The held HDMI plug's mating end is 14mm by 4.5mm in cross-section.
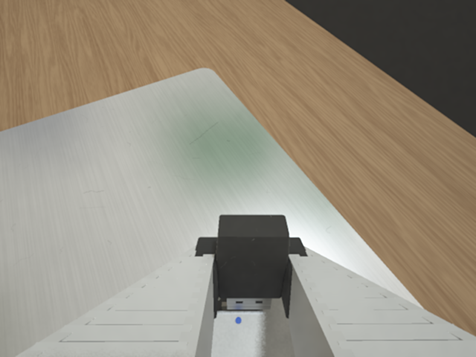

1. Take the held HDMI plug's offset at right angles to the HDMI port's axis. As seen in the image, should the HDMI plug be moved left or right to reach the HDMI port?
Left
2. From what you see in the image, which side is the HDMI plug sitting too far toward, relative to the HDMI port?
The right
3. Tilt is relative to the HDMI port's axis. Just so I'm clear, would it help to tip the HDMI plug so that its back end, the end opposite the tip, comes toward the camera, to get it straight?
Yes
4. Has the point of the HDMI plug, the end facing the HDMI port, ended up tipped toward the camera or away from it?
Toward the camera
